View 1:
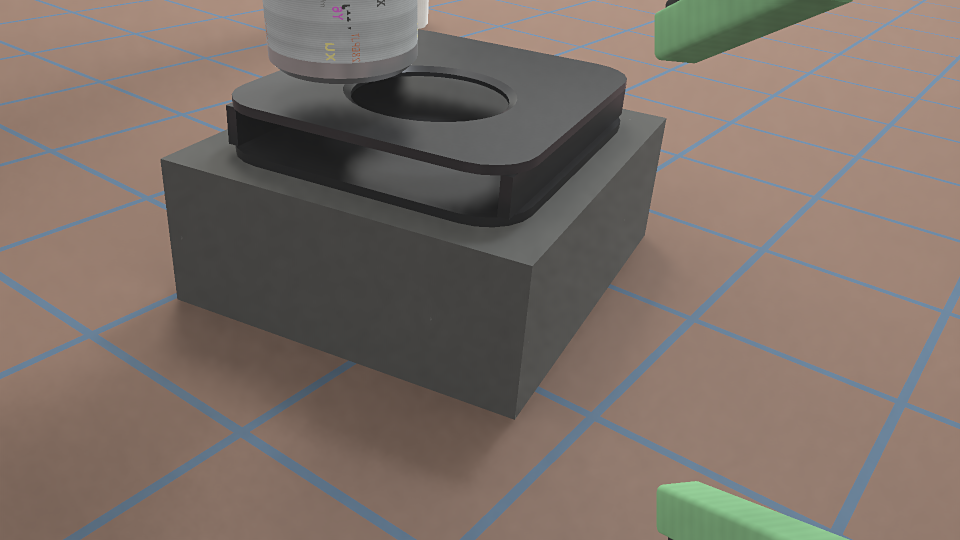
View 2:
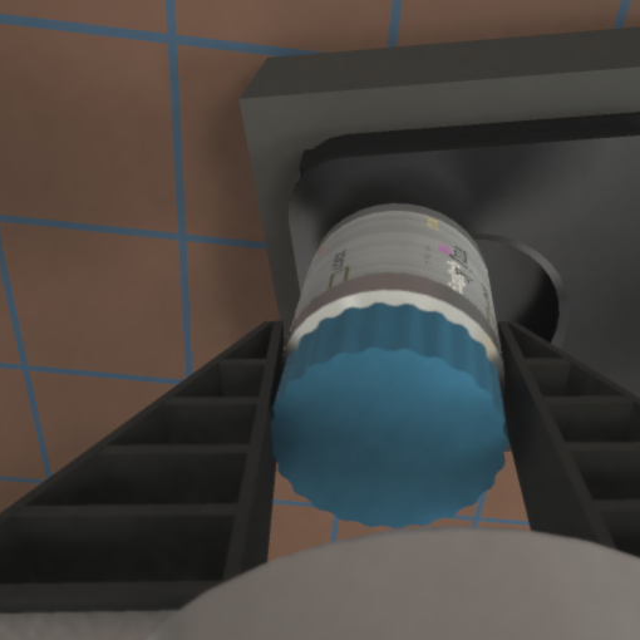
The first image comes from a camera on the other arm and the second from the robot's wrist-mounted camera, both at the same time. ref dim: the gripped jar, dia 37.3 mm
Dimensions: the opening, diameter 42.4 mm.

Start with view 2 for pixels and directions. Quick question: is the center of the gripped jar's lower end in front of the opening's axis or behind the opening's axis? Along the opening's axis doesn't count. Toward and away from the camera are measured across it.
in front
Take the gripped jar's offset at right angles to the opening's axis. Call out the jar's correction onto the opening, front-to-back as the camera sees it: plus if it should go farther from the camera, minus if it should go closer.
+18.1 mm
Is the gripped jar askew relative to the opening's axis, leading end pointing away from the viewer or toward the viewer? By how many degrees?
away, 1°
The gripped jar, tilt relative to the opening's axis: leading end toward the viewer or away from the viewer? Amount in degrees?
away, 1°
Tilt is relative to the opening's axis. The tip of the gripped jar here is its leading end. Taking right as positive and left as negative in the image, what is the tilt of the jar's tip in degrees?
3°
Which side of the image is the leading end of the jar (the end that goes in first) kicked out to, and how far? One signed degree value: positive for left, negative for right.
-3°
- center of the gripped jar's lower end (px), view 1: [344, 61]
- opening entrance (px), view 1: [430, 91]
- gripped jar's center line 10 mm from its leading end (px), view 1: [342, 22]
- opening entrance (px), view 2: [468, 324]
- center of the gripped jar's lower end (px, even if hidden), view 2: [398, 283]
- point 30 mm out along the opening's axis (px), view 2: [485, 407]
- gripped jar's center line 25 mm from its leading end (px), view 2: [393, 350]
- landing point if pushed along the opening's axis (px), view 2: [397, 264]
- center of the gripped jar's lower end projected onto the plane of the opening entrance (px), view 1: [344, 94]
